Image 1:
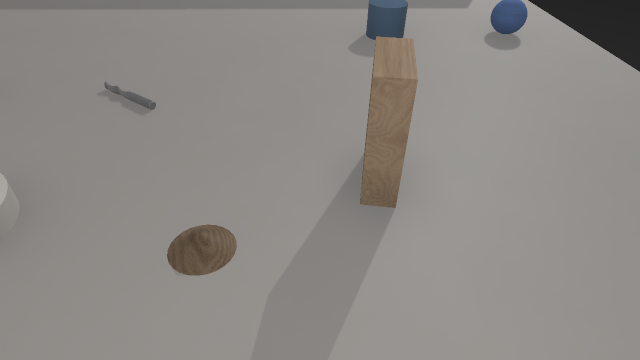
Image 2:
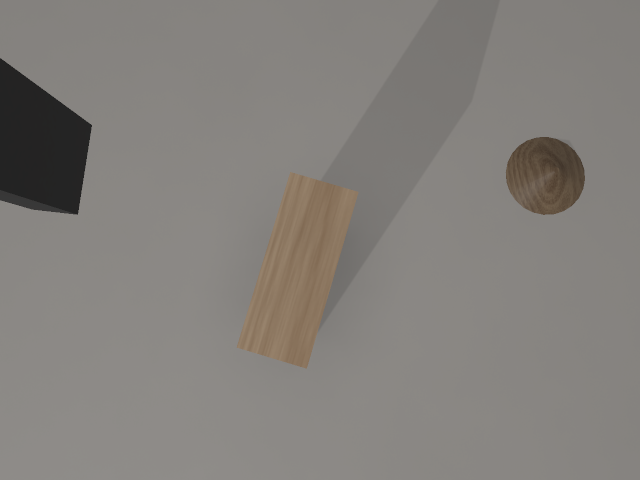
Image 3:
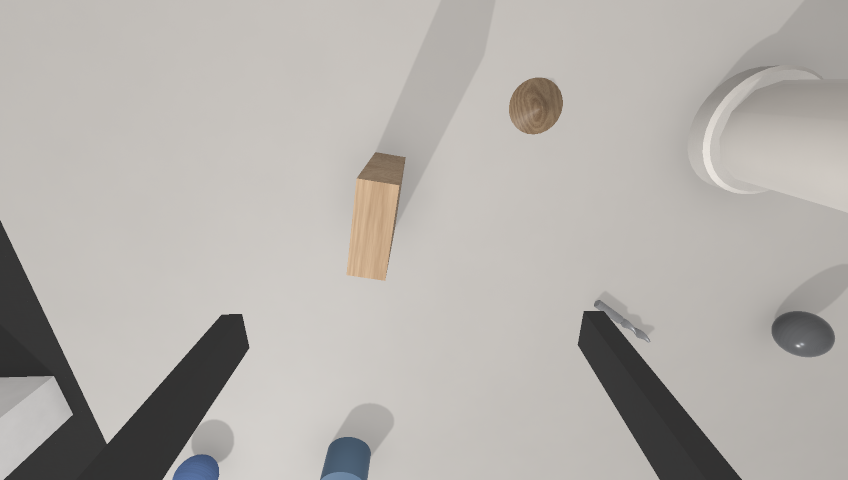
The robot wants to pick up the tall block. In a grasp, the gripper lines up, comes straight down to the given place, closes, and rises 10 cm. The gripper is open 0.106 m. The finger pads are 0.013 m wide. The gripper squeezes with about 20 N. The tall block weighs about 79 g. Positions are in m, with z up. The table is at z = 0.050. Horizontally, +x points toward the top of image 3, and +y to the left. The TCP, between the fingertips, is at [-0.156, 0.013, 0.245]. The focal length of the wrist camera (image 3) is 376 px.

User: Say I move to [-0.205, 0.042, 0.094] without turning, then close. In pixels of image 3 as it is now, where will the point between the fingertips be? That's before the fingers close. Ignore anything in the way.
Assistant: [378, 263]

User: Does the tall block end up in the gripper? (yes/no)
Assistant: no

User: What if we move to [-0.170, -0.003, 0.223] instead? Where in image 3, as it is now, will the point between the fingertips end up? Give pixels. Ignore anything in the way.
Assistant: [456, 324]

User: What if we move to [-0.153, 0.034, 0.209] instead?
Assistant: [363, 270]

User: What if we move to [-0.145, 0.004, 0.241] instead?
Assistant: [441, 290]

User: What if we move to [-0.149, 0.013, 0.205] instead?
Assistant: [415, 257]

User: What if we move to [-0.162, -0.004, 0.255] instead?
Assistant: [468, 365]

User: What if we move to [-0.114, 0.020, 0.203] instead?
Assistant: [395, 169]

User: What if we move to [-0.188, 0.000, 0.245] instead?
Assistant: [450, 405]

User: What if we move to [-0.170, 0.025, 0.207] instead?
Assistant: [386, 304]
